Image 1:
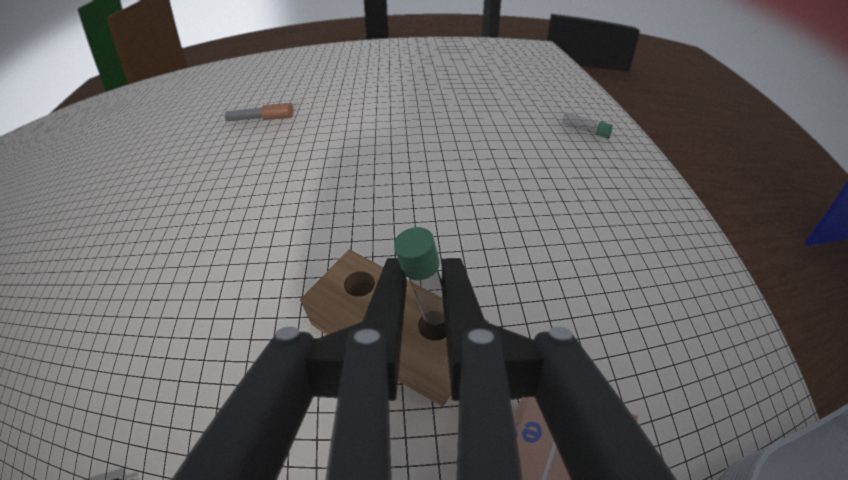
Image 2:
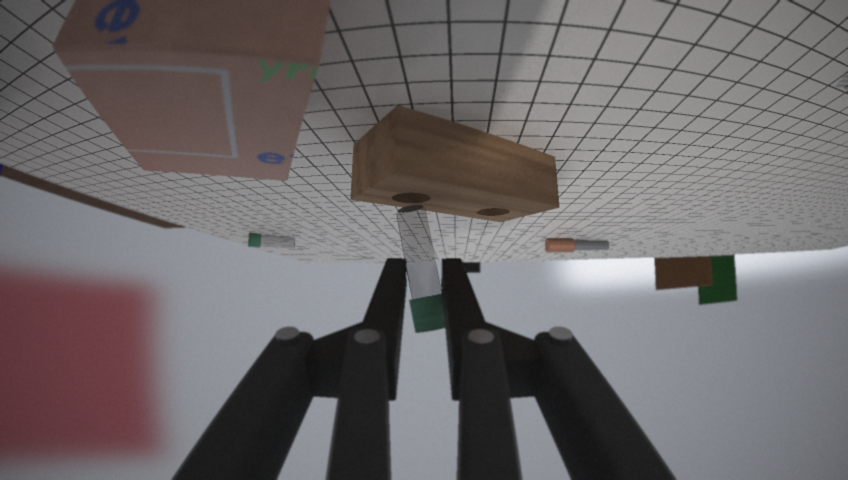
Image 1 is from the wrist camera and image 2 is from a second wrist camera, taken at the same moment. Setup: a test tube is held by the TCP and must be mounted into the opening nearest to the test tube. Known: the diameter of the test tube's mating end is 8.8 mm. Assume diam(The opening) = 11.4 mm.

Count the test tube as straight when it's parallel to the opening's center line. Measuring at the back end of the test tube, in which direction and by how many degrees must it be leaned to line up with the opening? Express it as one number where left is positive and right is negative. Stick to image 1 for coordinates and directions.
-11°
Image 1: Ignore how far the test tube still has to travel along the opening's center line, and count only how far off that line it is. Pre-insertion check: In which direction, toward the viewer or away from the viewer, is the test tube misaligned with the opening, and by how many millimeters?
Away from the viewer, 3.0 mm
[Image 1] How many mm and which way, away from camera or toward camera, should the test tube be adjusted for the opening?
3.0 mm toward the camera.
